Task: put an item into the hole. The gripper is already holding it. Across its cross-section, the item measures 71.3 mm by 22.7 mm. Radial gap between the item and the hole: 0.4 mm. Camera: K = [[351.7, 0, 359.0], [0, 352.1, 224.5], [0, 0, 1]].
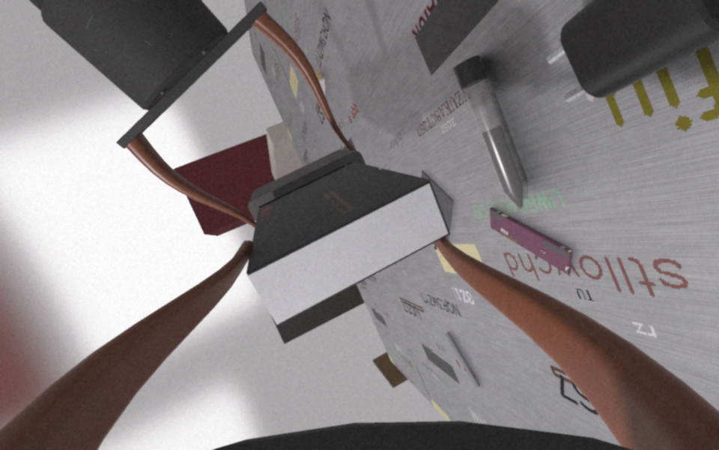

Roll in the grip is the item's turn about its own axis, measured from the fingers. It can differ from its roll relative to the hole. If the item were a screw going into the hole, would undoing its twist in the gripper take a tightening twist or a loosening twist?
It would take a tightening twist of 22 degrees.
